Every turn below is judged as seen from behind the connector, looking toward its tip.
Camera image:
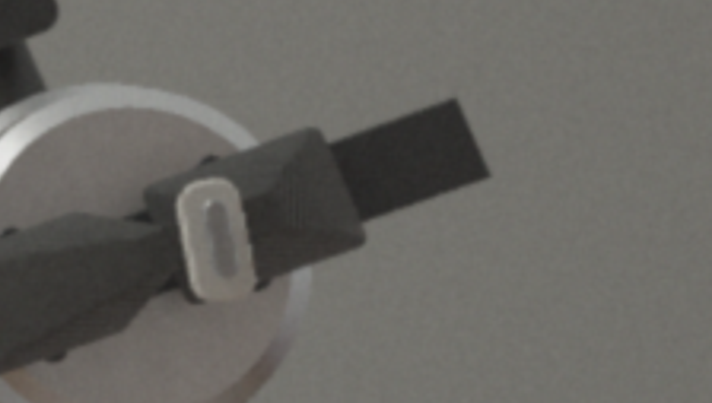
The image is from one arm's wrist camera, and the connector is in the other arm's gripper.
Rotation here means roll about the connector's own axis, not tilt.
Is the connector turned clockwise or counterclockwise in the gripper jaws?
counterclockwise
